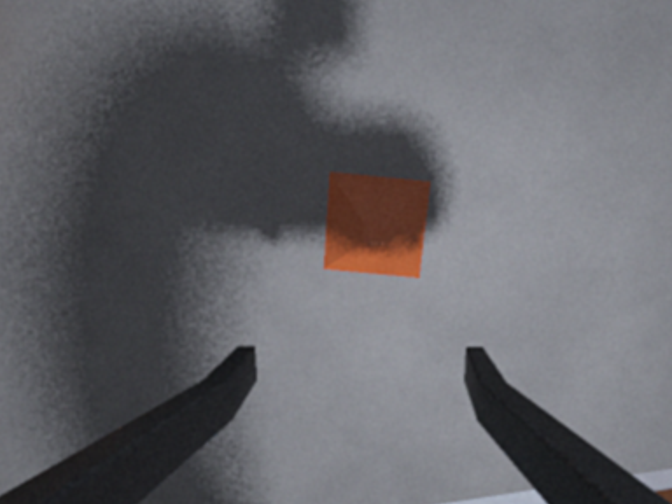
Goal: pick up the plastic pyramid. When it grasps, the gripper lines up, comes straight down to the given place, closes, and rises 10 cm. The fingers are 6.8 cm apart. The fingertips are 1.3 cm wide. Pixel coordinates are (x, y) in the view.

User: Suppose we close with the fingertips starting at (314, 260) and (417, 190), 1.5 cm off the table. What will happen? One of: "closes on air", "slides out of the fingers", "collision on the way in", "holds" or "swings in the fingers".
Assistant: slides out of the fingers
